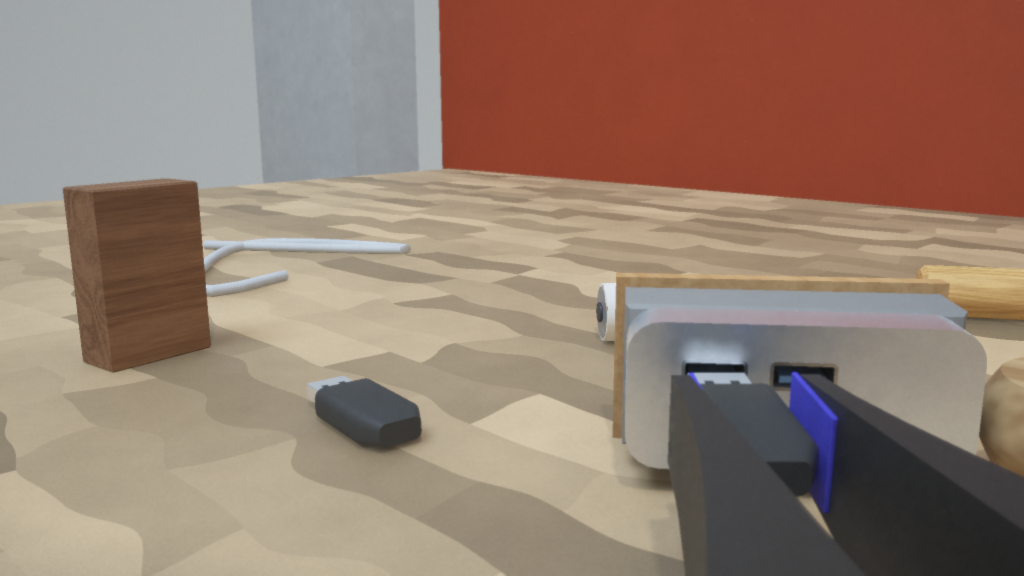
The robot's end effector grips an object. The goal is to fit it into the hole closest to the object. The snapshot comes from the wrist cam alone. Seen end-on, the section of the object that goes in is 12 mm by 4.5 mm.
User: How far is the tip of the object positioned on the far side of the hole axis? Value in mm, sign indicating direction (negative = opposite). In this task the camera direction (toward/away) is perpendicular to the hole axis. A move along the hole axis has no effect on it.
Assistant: 0.9
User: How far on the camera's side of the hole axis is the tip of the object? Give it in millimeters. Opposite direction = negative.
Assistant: -0.9
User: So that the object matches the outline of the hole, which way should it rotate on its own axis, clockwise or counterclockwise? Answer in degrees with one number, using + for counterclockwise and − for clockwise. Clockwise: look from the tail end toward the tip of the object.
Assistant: 0
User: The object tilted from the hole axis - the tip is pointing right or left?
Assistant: left
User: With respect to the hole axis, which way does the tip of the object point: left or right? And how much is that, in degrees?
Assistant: 6 degrees left
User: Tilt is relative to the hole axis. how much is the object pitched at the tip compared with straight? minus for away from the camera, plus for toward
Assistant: +4°
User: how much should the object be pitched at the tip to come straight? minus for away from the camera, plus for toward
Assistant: -4°
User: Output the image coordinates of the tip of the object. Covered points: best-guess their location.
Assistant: x=715, y=382
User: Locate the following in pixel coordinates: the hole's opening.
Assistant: x=714, y=374
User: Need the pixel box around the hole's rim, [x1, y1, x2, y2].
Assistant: [684, 362, 744, 386]
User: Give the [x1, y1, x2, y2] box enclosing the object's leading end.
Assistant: [686, 372, 744, 392]
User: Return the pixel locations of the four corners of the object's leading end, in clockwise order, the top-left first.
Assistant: x=687, y=372, x=744, y=372, x=743, y=392, x=686, y=392
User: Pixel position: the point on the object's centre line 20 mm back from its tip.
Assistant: x=738, y=420
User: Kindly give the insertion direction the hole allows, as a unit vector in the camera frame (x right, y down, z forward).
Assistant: [0.13, -0.22, 0.97]
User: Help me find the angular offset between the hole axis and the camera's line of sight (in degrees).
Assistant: 19
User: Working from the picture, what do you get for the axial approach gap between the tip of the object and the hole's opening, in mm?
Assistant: 2.8
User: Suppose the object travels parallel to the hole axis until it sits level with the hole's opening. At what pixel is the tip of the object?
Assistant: x=714, y=378
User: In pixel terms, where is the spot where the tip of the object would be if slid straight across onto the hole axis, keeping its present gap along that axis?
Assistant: x=715, y=378
